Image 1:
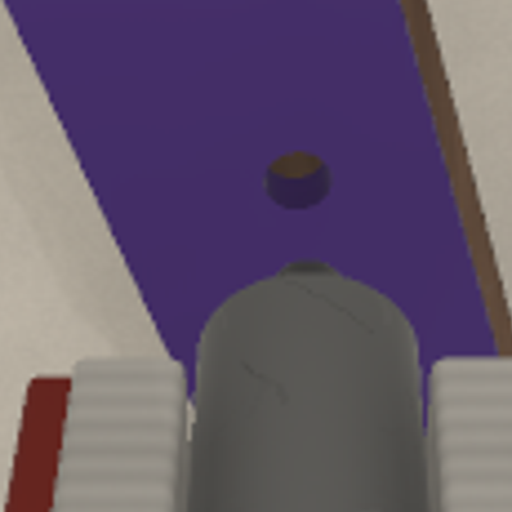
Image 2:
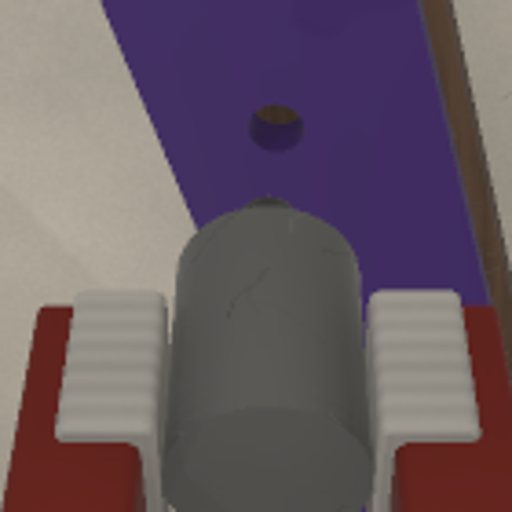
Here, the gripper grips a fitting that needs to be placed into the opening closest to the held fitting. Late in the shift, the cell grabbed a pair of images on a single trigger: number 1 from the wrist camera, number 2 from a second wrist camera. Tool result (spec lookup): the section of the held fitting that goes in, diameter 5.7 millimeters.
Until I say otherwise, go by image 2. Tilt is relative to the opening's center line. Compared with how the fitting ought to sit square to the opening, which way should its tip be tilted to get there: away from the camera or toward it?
Toward it
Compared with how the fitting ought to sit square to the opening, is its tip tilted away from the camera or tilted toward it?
Away from the camera
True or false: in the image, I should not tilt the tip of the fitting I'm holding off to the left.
True
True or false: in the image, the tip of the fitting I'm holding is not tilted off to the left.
False
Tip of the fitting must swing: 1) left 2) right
2
